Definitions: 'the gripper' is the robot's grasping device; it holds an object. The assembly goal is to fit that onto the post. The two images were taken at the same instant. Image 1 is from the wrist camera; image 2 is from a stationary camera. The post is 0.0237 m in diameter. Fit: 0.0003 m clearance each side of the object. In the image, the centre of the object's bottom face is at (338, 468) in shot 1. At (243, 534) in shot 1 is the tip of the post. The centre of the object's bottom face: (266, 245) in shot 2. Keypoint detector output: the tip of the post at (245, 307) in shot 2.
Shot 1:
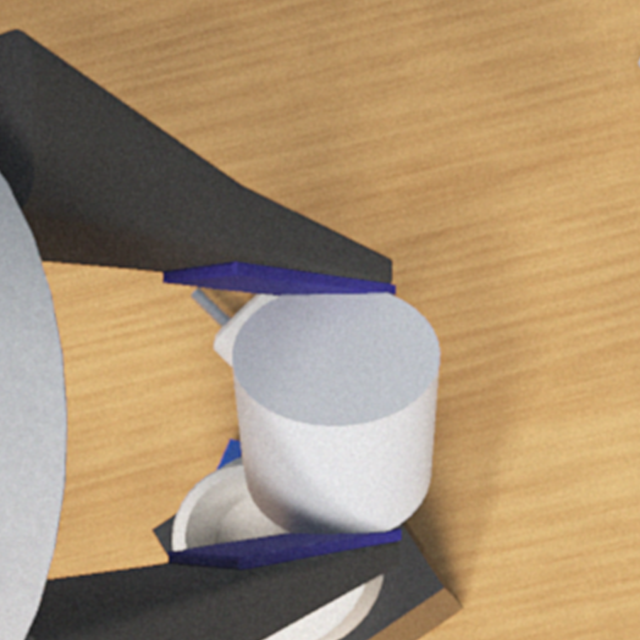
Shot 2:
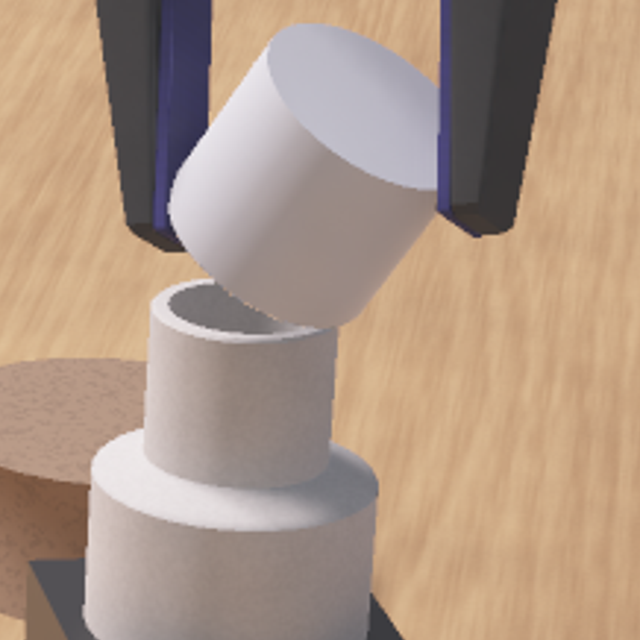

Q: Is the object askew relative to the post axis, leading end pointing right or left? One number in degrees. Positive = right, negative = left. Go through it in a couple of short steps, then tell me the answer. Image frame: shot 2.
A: Leading end at (266, 245)
20 mm back along its center line: (352, 128)
If it were straight, that would be at (277, 86)
The difference has a component of 77.9 px right
At about 8.57 px/mm, that's 77.9 / 8.57 = 9.1 mm
Its back end leans asin(9.1 / 20) = 27° that way, so its leading end points left
Final answer: -27
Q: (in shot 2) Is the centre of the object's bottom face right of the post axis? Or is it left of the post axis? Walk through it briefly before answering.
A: Leading end at (266, 245), post at (245, 307)
Gap along the axis ≈ 15.1 mm
Pushed straight on, it lands at (259, 362)
Its miss has a component of 17.5 px right
Scale that way ≈ 8.15 px/mm
Offset = 17.5 / 8.15 = 2.1 mm
Final answer: right
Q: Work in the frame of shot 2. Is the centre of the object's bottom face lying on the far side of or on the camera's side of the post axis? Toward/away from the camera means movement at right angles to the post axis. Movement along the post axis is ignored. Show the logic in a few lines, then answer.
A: Shot 2: leading end at (266, 245), post at (245, 307)
Shot 1: leading end at (338, 468), post at (243, 534)
Let g be the gap along the axis, d the offset away from shot 2's camera, and s the offset to the right in shot 2
s ≈ 2.1 mm
In shot 2 it looks 7.6 mm out along the axis: 0.94 g + 0.34 d = 7.6
In shot 1 it looks -14.6 mm across the axis (down is positive): 0.67 d - 0.74 s = -14.6
Solving: g = 15.1 mm, d = -19.5 mm
Final answer: camera's side
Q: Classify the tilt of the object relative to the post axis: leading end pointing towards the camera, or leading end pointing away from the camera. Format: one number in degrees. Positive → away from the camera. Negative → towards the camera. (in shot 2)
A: +17
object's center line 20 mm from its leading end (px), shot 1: (336, 372)
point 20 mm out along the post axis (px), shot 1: (209, 519)
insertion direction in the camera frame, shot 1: [0.09, 0.24, 0.97]
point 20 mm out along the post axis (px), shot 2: (254, 157)
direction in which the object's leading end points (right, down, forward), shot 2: [-0.41, 0.68, 0.60]
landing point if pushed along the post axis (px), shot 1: (352, 484)
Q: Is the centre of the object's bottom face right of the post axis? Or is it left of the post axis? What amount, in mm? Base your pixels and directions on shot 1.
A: right, 17.8 mm
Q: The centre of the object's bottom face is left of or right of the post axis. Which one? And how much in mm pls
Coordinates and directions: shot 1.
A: right, 17.8 mm
